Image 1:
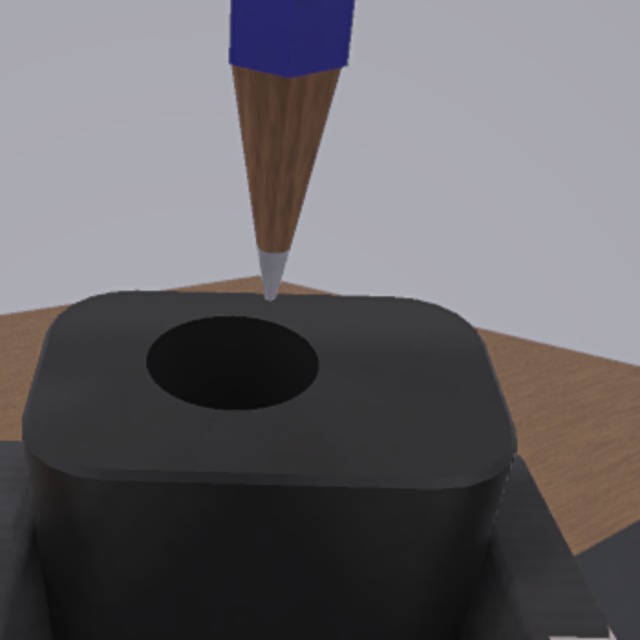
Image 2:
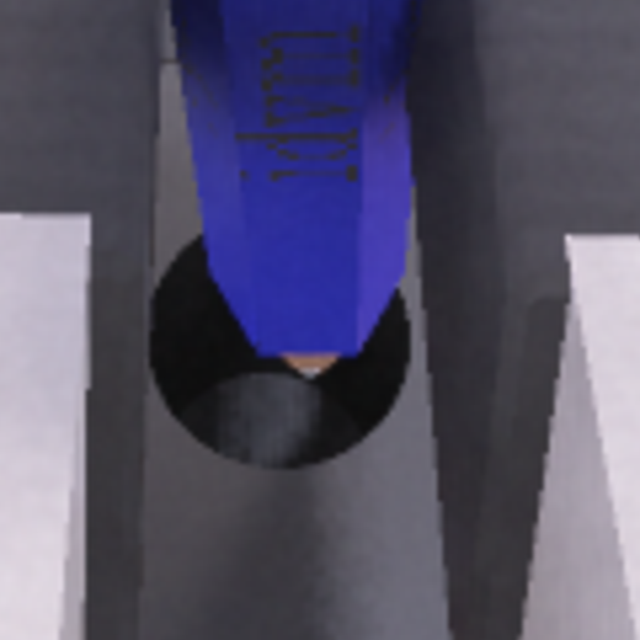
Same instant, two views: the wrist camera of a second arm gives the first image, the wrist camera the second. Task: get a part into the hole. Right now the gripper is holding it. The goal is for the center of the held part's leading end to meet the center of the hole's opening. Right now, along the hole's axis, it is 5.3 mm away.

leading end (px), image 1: (270, 297)
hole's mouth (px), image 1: (232, 360)
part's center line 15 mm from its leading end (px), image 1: (282, 119)
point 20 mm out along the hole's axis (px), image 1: (241, 127)
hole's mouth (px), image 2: (278, 337)
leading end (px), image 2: (310, 367)
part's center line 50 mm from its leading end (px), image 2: (299, 58)
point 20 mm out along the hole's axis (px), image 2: (286, 240)
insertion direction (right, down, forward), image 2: [0.05, 0.38, 0.92]
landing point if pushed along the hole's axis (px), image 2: (307, 389)
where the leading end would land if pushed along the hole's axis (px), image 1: (266, 350)
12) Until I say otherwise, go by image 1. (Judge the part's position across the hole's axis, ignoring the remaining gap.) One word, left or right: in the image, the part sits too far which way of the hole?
right
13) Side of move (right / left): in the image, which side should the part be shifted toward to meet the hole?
Left
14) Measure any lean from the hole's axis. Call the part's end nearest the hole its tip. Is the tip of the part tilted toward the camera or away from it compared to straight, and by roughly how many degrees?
Away from the camera, 2°
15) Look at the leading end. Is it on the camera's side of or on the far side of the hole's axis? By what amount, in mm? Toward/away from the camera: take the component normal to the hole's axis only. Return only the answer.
far side, 2 mm
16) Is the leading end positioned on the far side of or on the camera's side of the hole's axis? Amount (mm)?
far side, 2 mm
